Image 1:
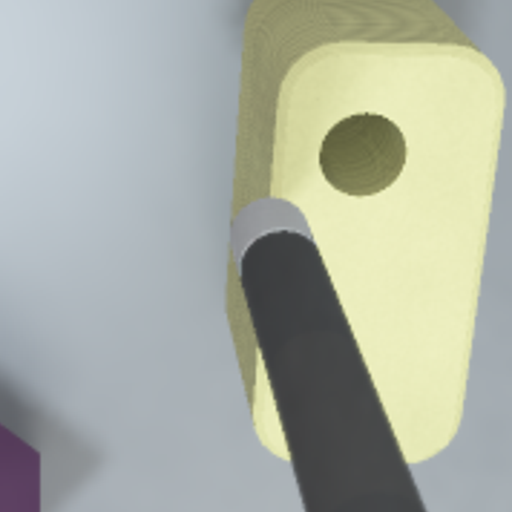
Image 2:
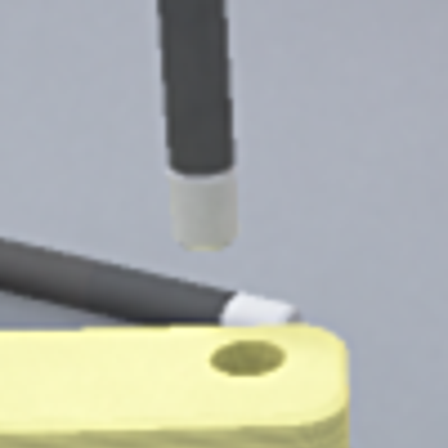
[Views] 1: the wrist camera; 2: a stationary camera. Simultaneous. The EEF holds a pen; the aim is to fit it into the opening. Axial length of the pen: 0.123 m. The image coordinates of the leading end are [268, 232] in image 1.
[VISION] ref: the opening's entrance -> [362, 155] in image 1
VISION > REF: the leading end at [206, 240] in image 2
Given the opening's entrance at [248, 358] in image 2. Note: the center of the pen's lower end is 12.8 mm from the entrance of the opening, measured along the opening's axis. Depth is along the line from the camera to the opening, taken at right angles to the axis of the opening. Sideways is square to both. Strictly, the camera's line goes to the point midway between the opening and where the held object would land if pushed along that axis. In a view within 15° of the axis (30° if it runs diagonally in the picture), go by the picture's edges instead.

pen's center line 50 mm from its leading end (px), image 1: [333, 420]
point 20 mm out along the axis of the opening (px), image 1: [392, 208]
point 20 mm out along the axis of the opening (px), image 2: [241, 233]
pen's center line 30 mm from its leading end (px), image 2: [194, 48]
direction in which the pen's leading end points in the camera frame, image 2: [0.00, 0.88, 0.48]
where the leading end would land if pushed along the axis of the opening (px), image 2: [211, 317]
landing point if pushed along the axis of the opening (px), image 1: [256, 197]
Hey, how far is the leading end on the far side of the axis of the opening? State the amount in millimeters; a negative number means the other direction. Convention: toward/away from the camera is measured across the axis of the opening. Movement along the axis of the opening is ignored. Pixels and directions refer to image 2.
13.6
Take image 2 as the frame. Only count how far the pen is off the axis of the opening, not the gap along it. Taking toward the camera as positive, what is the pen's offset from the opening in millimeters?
-13.6 mm
